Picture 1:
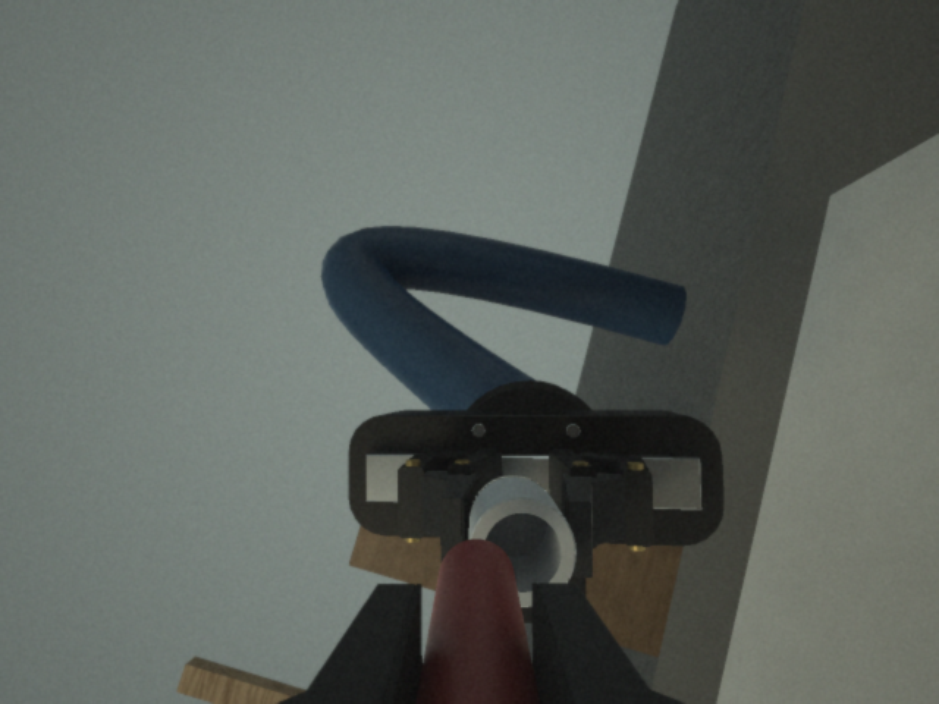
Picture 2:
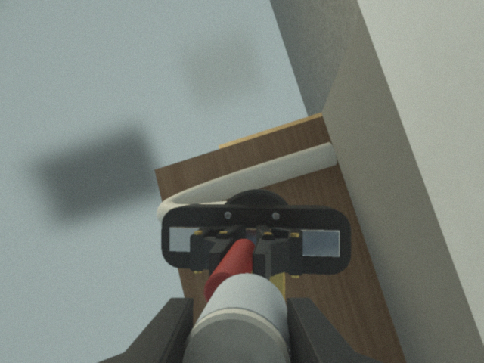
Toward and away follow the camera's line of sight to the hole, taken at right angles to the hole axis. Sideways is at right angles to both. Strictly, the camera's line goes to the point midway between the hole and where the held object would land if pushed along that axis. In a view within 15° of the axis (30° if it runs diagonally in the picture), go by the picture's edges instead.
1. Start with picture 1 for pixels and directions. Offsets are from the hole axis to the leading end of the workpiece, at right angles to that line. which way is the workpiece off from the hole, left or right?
left

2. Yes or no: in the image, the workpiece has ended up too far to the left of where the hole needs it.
Yes
